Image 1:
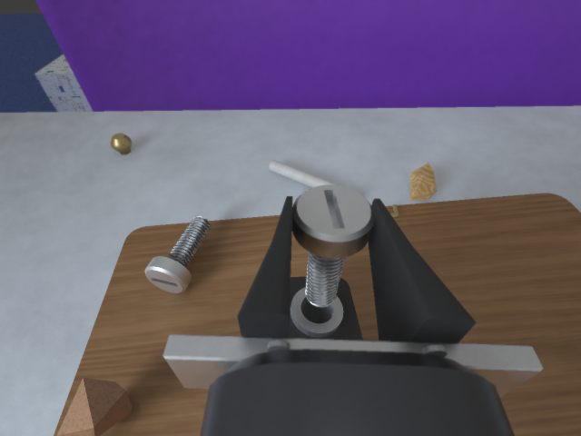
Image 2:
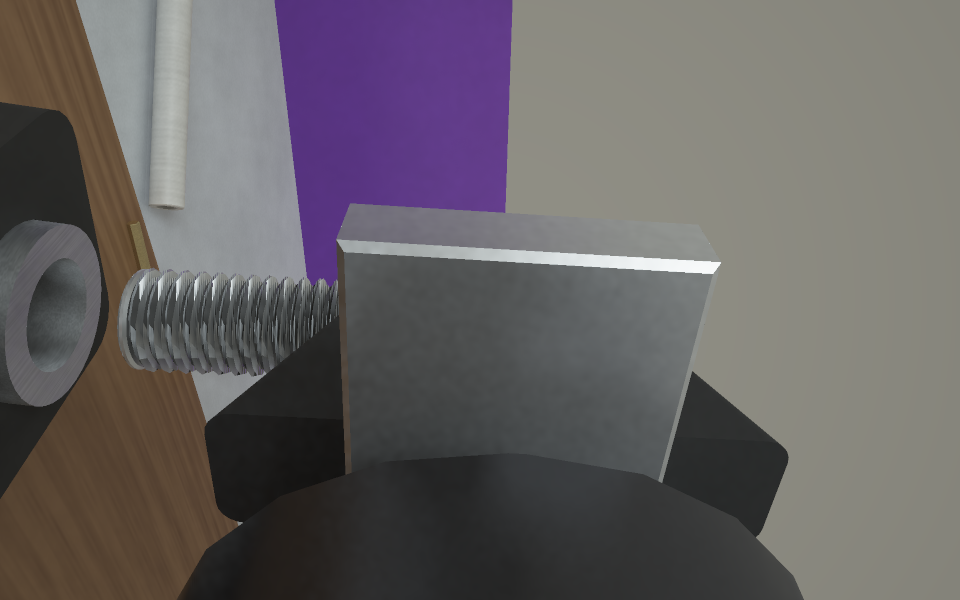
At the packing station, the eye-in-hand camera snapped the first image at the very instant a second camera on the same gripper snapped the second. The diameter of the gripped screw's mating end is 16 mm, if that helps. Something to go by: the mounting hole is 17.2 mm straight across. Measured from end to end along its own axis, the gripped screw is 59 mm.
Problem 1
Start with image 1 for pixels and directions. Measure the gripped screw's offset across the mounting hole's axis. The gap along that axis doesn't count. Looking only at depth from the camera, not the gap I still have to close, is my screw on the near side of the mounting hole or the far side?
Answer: It's on the far side.

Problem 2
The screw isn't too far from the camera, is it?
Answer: Yes, it is.

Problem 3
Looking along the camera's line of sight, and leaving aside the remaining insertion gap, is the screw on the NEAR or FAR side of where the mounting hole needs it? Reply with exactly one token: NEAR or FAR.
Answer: FAR

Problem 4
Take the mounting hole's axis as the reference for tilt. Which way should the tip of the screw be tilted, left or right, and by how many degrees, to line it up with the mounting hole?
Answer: Left, 4.8 degrees

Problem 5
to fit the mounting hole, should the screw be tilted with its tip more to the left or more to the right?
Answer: left

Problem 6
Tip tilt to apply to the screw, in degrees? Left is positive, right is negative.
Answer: +4.8°
